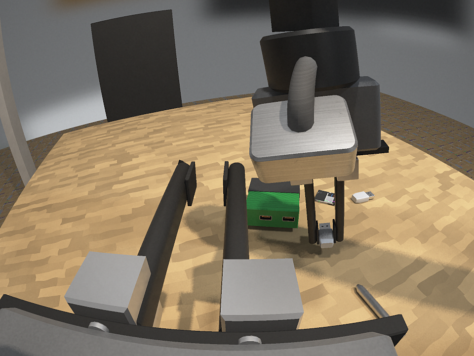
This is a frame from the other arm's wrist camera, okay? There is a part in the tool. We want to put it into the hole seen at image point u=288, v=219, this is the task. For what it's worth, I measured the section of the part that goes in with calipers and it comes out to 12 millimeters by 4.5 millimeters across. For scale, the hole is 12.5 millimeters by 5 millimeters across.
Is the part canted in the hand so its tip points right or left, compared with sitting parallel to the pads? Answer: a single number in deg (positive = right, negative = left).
0
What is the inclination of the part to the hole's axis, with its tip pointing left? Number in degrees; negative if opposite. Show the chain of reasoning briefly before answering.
Tip at x=324, y=224
30 mm back along its center line: x=326, y=243
If it were straight, that would be at x=326, y=243
The difference has a component of 0.0 px right
At about 0.97 px/mm, that's 0.0 / 0.97 = 0.0 mm
Its back end leans asin(0.0 / 30) = 0° that way
Final answer: 0
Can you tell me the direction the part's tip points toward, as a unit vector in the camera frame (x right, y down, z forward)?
[0.18, -0.50, 0.84]
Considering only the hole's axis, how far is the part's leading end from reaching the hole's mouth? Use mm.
8.1 mm
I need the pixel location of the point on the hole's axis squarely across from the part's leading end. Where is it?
x=288, y=223
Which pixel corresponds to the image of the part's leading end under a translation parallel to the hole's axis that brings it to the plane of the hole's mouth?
x=323, y=219
